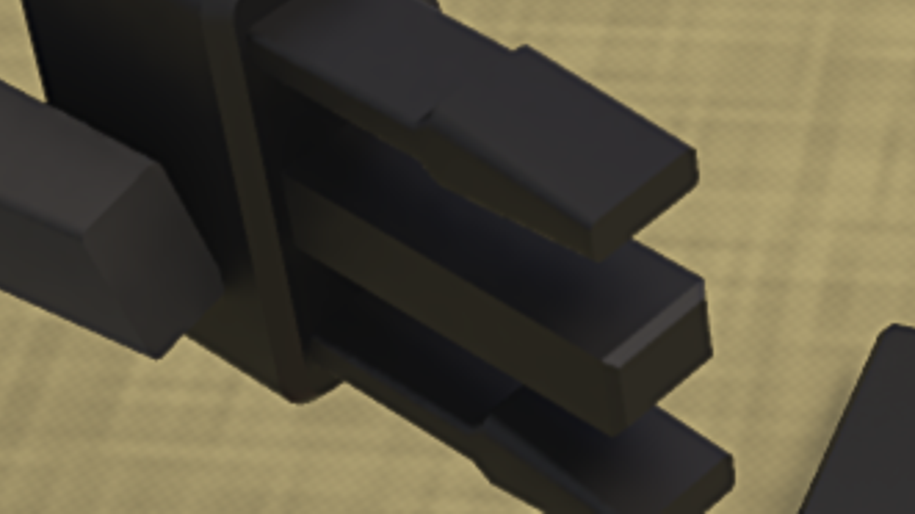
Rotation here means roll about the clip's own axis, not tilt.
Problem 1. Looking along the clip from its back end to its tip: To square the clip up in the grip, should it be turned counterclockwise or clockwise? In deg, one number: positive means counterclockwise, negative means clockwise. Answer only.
-12.8
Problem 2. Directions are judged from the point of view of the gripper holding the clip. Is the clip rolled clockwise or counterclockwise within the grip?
counterclockwise
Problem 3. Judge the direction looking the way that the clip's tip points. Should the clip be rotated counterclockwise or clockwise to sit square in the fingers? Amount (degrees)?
clockwise, 12.8 degrees
